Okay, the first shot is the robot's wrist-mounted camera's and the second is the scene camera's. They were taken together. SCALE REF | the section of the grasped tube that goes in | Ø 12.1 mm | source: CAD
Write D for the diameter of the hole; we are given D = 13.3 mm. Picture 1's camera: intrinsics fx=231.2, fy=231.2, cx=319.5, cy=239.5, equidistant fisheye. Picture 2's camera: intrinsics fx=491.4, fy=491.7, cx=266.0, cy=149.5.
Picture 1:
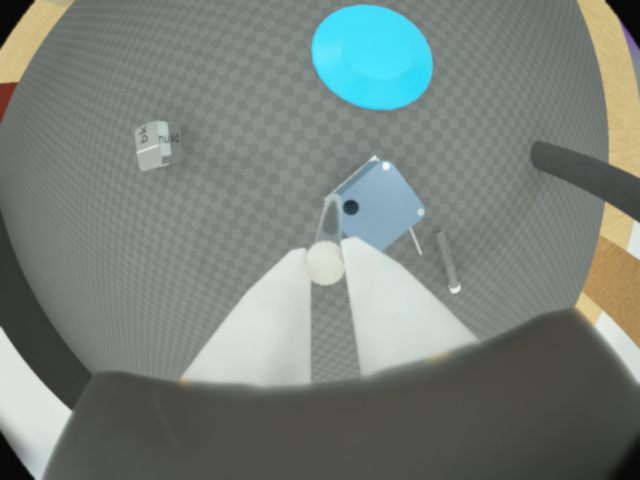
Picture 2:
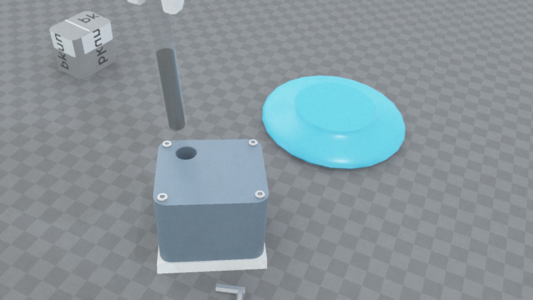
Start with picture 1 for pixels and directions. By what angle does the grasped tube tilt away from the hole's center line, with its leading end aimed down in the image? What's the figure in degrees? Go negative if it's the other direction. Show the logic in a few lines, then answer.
Leading end at (333, 200)
50 mm back along its center line: (330, 223)
If it were straight, that would be at (334, 217)
The difference has a component of 6.5 px down in the image
At about 1.72 px/mm, that's 6.5 / 1.72 = 3.8 mm
Its tail end leans asin(3.8 / 50) = 4° that way, so its leading end points up in the image
Final answer: -4
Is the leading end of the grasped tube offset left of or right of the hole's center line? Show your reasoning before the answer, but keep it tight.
Leading end at (333, 200), hole at (350, 207)
Gap along the axis ≈ 9.5 mm
Pushed straight in, it lands at (333, 198)
Its miss has a component of 17.4 px left
Scale that way ≈ 1.23 px/mm
Offset = 17.4 / 1.23 = 14.1 mm
Final answer: left
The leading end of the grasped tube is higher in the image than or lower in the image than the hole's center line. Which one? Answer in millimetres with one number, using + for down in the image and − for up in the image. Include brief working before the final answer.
Leading end at (333, 200), hole at (350, 207)
Gap along the axis ≈ 9.5 mm
Pushed straight in, it lands at (333, 198)
Its miss has a component of 8.8 px up in the image
Scale that way ≈ 1.21 px/mm
Offset = 8.8 / 1.21 = 7.3 mm
Final answer: -7.3
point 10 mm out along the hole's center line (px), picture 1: (351, 210)
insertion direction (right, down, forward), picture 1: [0.06, -0.34, 0.94]
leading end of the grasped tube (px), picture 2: (177, 127)
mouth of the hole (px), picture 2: (186, 152)
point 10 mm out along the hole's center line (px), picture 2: (185, 140)
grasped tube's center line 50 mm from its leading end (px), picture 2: (166, 59)
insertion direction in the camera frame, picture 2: [-0.06, 0.78, 0.62]
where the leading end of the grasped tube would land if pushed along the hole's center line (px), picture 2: (178, 138)
